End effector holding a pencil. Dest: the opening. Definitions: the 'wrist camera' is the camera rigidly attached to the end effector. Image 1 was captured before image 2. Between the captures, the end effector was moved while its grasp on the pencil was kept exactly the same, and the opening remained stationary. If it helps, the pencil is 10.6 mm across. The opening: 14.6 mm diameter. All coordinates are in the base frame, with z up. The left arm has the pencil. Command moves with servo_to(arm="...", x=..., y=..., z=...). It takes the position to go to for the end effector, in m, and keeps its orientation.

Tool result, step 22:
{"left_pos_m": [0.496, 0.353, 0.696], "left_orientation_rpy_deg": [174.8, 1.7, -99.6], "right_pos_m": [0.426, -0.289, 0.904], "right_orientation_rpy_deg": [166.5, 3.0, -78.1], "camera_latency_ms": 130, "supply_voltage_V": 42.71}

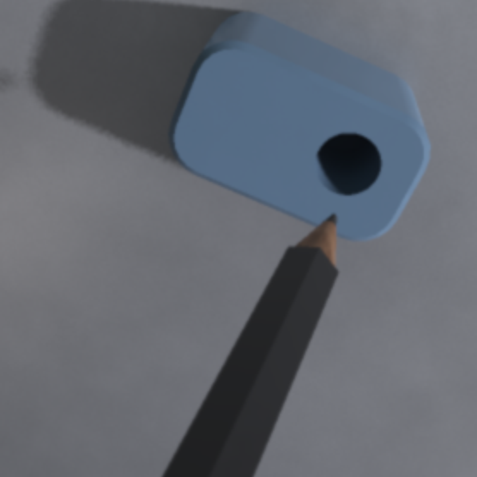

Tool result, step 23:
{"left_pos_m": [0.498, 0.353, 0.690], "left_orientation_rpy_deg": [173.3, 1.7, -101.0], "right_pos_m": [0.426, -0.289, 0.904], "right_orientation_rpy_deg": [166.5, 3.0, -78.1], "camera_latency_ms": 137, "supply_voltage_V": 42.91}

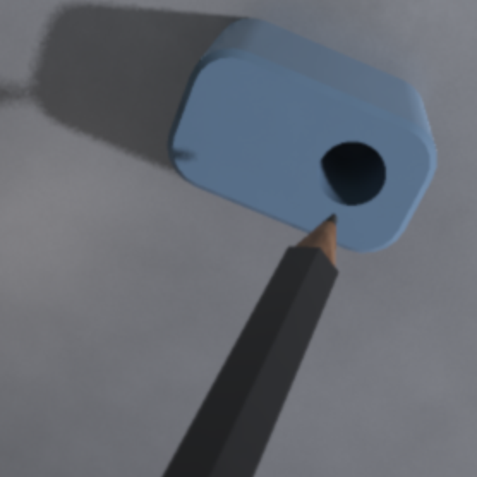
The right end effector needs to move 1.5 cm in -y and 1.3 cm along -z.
servo_to(arm="right", x=0.426, y=-0.304, z=0.891)
